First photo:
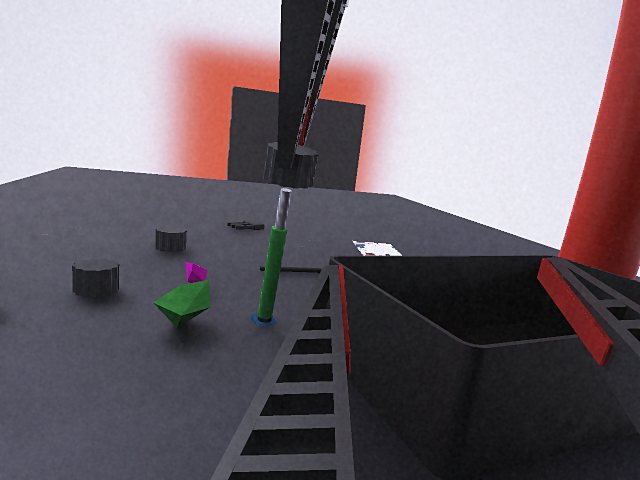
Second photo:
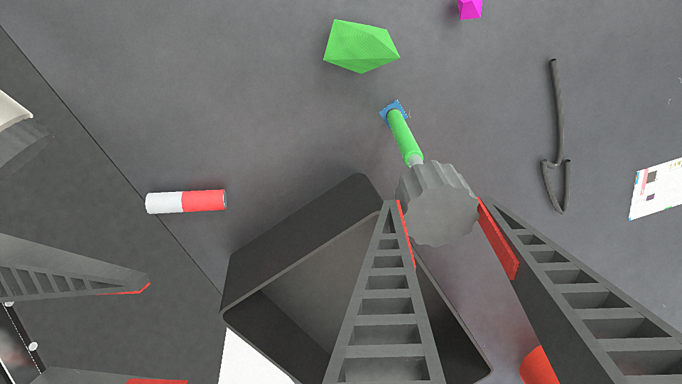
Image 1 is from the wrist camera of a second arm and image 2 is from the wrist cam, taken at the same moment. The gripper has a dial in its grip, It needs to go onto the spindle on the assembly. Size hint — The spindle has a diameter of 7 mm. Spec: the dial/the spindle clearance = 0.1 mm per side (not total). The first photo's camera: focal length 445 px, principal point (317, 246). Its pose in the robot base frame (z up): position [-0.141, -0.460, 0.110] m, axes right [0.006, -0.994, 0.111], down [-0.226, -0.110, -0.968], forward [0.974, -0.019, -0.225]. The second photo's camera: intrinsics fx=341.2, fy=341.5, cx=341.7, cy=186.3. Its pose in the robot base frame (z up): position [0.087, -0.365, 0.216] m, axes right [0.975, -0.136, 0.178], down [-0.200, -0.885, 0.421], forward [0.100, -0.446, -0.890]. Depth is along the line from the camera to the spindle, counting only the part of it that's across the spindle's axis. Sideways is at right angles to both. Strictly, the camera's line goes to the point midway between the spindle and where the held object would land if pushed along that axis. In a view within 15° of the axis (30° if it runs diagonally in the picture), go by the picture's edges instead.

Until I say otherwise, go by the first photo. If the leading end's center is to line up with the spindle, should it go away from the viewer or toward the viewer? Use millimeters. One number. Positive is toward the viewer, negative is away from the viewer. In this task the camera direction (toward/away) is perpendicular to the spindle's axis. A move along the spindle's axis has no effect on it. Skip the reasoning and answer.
0
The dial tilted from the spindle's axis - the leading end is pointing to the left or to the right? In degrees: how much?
0°
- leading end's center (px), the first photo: (287, 180)
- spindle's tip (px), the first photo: (286, 190)
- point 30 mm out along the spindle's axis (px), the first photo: (294, 142)
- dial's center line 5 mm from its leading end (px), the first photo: (289, 173)
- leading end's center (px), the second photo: (428, 191)
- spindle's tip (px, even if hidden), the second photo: (425, 184)
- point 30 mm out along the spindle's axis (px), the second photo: (443, 222)
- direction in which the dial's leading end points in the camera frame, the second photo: [-0.03, -0.52, 0.85]
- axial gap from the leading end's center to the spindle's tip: 6 mm
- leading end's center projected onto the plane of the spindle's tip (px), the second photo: (425, 184)
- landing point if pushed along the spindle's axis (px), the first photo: (286, 189)
